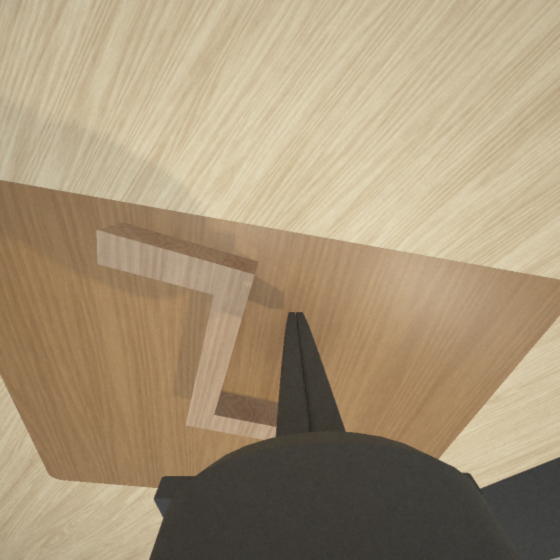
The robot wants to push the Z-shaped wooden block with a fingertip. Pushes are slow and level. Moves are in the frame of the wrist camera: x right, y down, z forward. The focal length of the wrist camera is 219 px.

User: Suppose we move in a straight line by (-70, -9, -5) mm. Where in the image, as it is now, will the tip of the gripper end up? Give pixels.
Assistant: (193, 307)

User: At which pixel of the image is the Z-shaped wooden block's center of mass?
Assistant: (217, 352)

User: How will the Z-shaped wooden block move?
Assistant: It slides, and turns counterclockwise by about 20° (seen from above).
